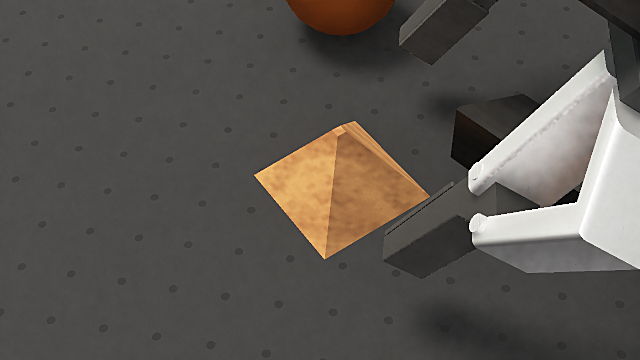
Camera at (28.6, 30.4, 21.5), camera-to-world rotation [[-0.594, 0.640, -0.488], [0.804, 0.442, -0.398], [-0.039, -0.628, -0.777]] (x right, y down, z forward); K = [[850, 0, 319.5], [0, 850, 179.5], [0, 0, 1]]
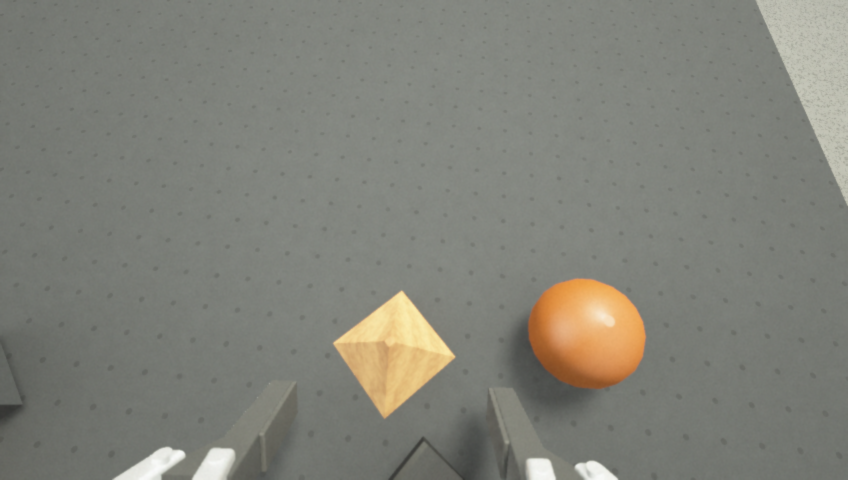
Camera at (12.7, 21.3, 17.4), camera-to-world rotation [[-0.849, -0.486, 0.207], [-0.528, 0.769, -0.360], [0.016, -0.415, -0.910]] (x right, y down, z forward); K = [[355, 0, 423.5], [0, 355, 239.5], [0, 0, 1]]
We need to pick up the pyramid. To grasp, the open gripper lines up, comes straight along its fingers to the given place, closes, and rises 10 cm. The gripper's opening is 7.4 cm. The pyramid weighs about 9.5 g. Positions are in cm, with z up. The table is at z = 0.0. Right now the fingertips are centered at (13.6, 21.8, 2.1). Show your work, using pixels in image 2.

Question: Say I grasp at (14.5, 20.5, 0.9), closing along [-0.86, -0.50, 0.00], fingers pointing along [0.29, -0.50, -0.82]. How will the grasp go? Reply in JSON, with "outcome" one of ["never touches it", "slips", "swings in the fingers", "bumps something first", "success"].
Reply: Open fingertips: (311, 357) and (479, 362)
Their height above the table: 0.9 cm
Way in: clear.
The fingers overlap it by 1.1 cm from their tips.
They meet a corner or a slope.
That's too steep for friction to hold.
Answer: {"outcome": "slips"}
